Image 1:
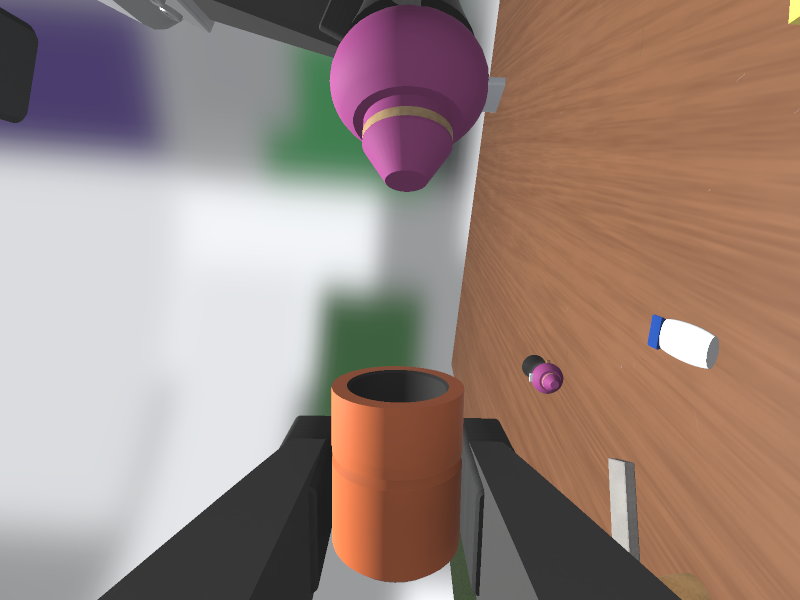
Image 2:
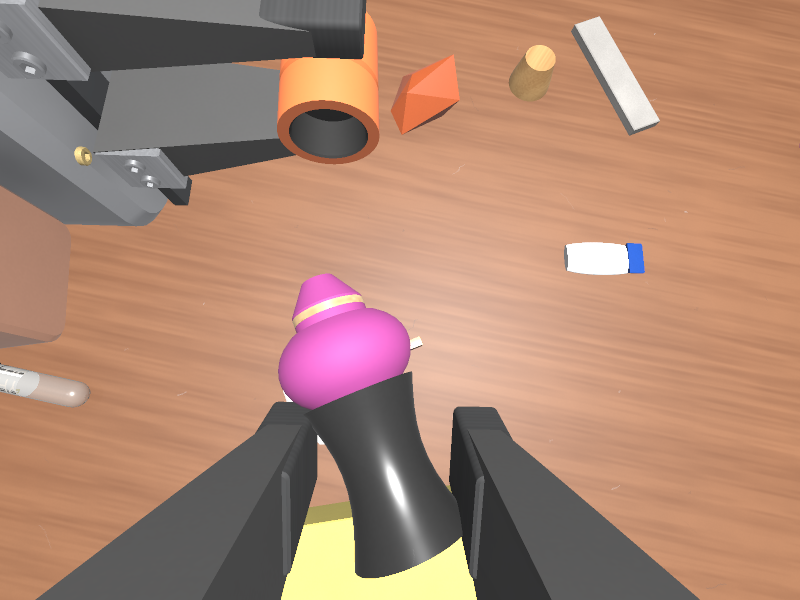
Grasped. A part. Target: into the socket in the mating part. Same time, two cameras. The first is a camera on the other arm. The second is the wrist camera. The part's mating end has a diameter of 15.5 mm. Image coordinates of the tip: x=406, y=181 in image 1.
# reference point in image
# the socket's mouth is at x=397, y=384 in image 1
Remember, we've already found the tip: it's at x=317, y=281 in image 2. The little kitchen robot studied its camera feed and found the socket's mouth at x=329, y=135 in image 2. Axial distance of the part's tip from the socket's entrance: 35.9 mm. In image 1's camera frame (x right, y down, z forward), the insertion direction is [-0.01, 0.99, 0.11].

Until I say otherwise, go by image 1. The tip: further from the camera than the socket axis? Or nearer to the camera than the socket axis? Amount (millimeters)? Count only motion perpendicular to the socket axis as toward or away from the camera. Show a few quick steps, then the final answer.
Image 1: tip at x=406, y=181, socket at x=397, y=384
Image 2: tip at x=317, y=281, socket at x=329, y=135
Let g be the gap along the axis, d the offset away from image 1's camera, and s the offset to the right in image 1
s ≈ 0.9 mm
In image 1 it looks 33.4 mm out along the axis: 0.95 g + 0.31 d = 33.4
In image 2 it looks -2.0 mm across the axis (right is positive): 0.99 d + 0.13 s = -2.0
Solving: g = 35.9 mm, d = -2.1 mm
Final answer: nearer, 2.1 mm

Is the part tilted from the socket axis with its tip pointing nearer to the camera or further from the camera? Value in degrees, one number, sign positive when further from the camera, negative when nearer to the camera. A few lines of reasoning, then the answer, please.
If it were straight, the part would be seen about 99° from end-on
It's seen about 119° from end-on
Its back end leans 119 - 99 = 20° further from the camera, so its tip points nearer to the camera
Final answer: -20

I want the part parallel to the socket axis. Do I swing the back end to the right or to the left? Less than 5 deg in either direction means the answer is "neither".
neither
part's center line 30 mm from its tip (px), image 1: x=410, y=34
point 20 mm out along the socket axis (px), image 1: x=399, y=275
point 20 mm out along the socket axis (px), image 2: x=327, y=212
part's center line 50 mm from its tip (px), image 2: x=403, y=513
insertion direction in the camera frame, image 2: [-0.03, -0.97, 0.26]
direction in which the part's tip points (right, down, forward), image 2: [-0.37, -0.90, 0.21]
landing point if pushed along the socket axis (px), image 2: x=320, y=138
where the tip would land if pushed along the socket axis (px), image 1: x=402, y=388

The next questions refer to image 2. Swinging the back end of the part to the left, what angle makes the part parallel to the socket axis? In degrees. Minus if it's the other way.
20

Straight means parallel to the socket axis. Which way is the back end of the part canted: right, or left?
It's canted right.
